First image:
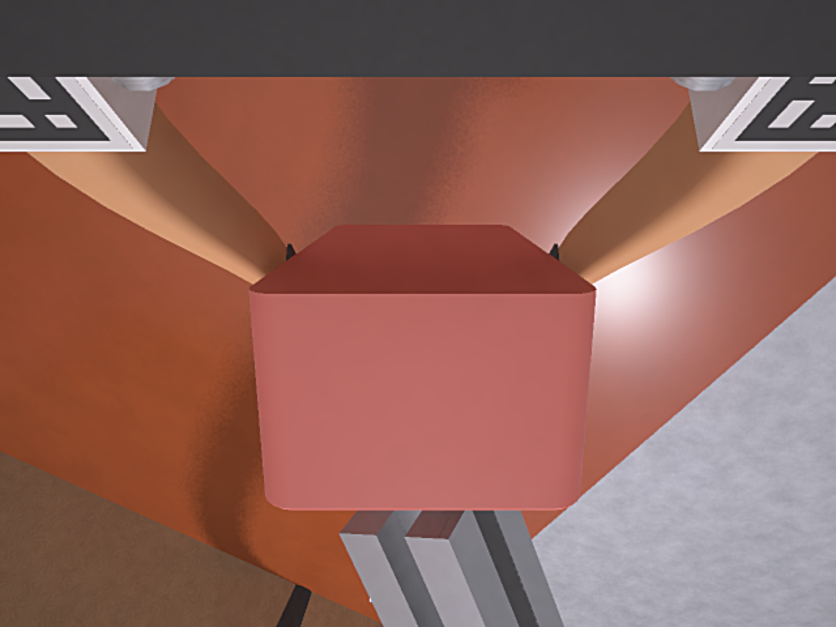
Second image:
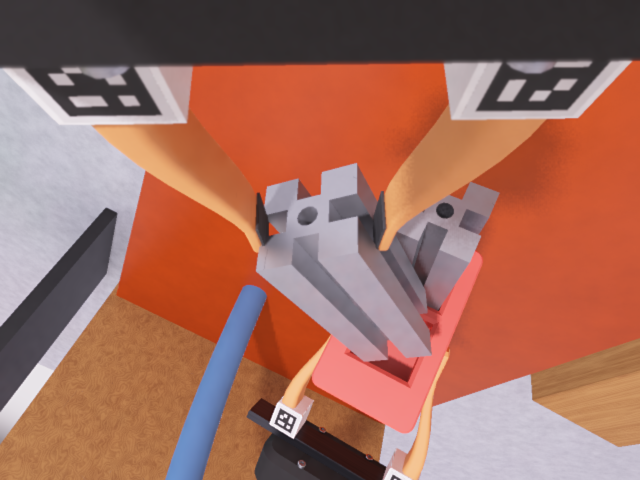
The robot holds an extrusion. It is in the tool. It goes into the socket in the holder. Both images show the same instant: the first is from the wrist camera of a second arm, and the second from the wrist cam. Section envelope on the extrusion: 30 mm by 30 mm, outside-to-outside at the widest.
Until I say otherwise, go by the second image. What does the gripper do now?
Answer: Swing the extrusion's rear end 17.9 deg to the right and 9.8 deg toward the bottom of the picture, pivoting on its leading end. Roll it 28.5 deg clockwise, as seen from its rear end. Shift the extrusion 1 mm to the left and 2 mm toward the bottom of the picture. Then push it straight in.
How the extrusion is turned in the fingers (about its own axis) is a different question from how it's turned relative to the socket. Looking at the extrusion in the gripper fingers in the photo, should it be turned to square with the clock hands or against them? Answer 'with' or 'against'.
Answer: against
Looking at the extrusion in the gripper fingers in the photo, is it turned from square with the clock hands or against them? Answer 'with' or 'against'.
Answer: with
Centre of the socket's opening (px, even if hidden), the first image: x=419, y=414
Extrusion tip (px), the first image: x=420, y=491
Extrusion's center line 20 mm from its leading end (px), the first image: x=449, y=557
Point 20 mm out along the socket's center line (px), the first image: x=419, y=492
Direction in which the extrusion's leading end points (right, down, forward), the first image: [-0.35, -0.90, -0.24]
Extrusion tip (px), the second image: x=395, y=325
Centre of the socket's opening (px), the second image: x=391, y=337
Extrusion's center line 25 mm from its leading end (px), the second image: x=378, y=304
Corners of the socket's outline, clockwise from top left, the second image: x=376, y=296, x=433, y=323, x=408, y=382, x=349, y=351
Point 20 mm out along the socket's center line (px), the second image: x=393, y=330
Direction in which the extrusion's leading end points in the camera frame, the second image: [0.40, 0.50, 0.77]
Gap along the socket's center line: 21 mm
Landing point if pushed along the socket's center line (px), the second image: x=392, y=333
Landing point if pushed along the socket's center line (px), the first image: x=420, y=410
